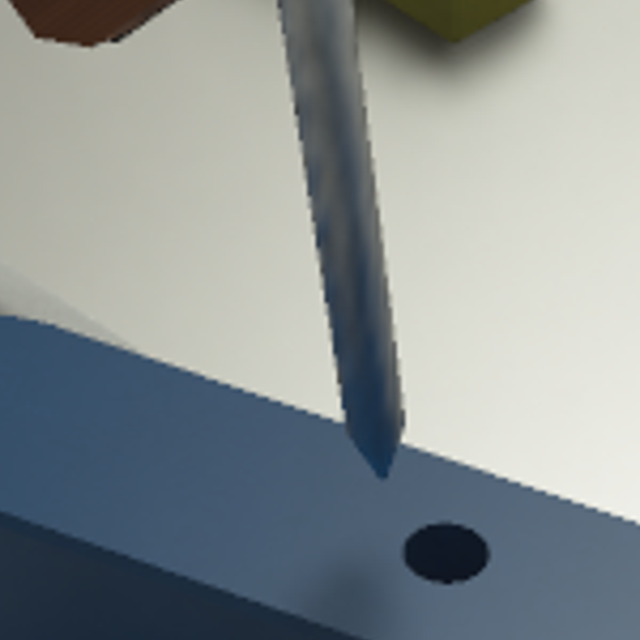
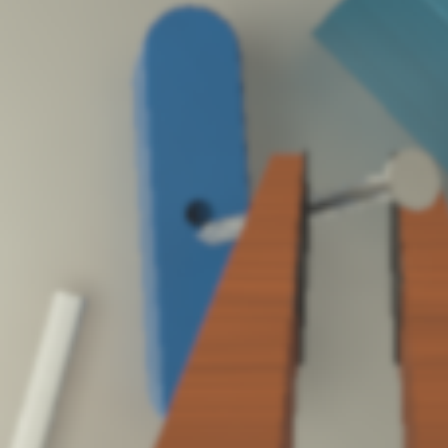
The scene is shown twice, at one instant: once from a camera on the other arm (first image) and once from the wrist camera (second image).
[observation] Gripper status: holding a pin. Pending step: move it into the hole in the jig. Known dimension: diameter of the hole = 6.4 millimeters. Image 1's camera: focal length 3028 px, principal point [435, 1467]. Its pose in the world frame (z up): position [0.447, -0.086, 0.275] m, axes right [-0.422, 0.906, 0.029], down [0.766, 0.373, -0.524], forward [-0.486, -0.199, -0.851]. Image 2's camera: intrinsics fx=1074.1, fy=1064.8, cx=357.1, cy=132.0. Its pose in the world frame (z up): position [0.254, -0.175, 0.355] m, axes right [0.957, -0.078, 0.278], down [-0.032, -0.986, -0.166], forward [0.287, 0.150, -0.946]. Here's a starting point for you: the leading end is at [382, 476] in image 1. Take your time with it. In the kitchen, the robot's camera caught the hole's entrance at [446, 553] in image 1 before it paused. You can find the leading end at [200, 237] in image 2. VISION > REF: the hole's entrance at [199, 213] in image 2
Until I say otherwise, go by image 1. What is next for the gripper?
Tilt the pin's tail end 5° right and 16° away from the camera, pivoting on its leading end. Move the pin 4.8 mm right and 2.9 mm toward the camera. Then guide it straight in.
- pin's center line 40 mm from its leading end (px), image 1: [326, 82]
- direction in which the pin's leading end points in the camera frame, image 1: [0.07, 0.27, 0.96]
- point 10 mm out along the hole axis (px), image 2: [205, 209]
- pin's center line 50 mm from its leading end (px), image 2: [320, 204]
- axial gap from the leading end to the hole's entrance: 4.4 mm
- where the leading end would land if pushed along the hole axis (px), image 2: [197, 239]
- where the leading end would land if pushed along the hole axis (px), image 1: [382, 524]
